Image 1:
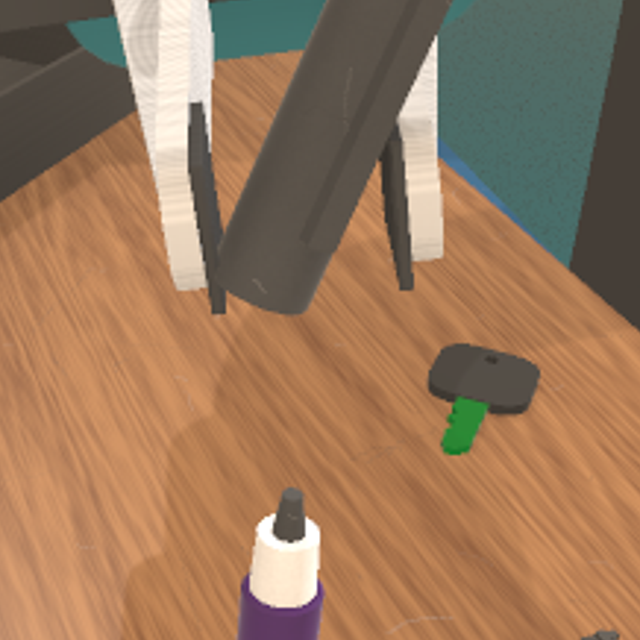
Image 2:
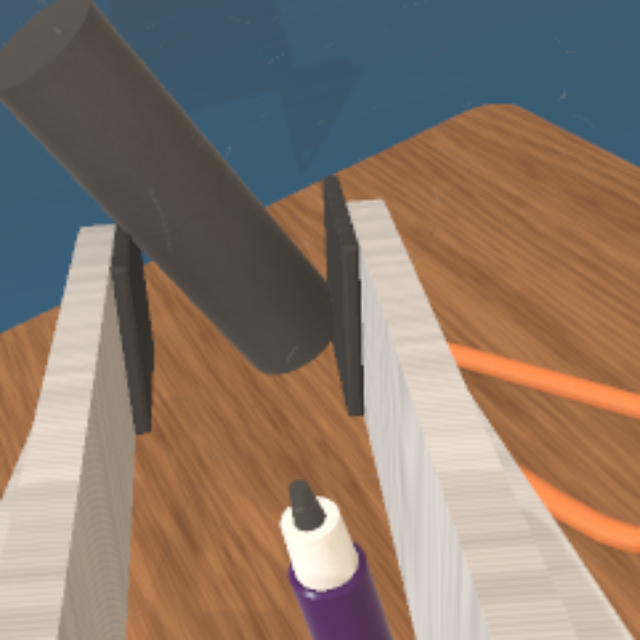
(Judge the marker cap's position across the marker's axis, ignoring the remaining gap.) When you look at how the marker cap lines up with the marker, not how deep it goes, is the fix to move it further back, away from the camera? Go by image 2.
Yes

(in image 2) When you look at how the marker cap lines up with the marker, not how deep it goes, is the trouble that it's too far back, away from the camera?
No

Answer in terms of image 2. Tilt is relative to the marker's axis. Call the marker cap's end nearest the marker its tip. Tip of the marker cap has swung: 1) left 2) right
2

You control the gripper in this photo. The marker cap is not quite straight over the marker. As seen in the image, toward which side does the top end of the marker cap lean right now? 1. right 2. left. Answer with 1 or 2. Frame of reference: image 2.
2

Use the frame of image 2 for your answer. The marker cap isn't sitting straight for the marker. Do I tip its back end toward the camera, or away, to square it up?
Away

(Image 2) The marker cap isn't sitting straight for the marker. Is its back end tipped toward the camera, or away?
Toward

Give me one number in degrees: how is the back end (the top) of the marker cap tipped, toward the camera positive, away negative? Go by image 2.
+4°

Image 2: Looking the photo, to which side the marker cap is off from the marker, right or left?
Right

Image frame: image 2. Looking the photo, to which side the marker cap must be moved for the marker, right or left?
Left

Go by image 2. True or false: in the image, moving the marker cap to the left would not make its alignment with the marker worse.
True
